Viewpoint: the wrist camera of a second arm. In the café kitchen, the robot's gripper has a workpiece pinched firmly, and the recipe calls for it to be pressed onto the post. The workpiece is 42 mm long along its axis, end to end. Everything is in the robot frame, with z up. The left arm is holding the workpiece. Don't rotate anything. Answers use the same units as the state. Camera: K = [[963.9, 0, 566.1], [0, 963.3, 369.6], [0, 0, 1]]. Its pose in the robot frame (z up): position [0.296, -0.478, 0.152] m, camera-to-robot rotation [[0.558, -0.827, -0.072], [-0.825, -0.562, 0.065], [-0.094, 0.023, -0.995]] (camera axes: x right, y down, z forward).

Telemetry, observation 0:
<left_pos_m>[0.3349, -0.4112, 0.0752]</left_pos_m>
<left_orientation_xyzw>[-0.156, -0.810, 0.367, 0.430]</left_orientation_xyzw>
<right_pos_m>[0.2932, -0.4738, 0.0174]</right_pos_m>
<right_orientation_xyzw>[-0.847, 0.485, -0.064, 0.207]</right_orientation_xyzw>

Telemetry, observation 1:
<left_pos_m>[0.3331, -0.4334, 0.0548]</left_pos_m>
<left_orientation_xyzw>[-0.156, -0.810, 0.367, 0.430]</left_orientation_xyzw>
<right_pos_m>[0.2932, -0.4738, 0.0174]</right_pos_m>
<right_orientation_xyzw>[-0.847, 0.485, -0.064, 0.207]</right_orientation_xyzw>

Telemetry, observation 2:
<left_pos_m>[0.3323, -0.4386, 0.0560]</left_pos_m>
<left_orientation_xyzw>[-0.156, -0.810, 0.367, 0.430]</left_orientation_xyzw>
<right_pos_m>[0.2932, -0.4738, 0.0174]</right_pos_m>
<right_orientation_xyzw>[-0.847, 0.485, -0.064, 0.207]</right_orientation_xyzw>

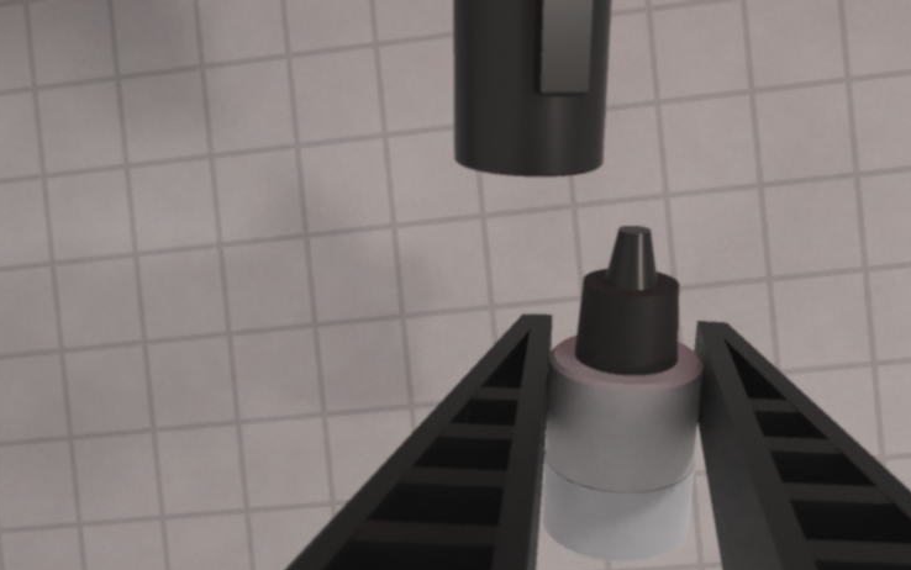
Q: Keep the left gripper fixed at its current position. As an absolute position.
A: [0.3323, -0.4386, 0.0560]
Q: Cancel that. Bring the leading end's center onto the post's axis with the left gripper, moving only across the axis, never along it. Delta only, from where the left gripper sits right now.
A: [0.0088, -0.0090, -0.0083]
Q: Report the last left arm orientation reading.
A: [-0.156, -0.810, 0.367, 0.430]
